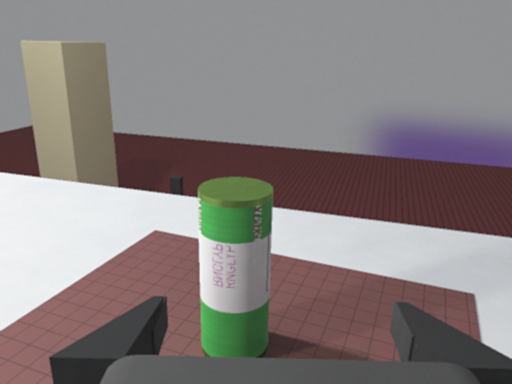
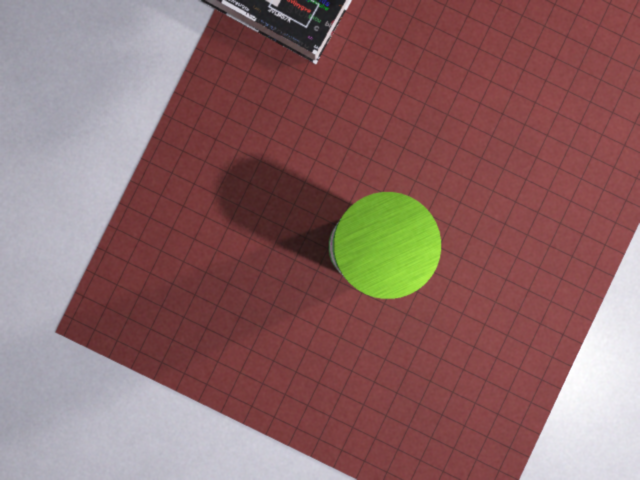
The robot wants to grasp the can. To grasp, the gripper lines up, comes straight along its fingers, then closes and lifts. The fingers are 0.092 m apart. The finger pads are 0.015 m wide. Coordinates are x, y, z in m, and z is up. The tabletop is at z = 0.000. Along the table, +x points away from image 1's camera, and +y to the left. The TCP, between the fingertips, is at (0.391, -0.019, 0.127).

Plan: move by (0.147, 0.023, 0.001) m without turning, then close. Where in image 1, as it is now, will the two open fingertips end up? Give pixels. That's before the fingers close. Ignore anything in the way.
(174, 190) and (300, 193)

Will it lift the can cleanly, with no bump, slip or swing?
Yes

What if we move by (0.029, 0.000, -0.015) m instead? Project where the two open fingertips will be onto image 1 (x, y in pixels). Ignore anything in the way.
(180, 301) and (370, 306)

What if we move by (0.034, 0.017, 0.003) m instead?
(144, 264) and (335, 269)

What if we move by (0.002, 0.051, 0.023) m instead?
(38, 256) and (269, 261)

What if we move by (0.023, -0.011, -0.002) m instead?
(200, 284) and (399, 289)
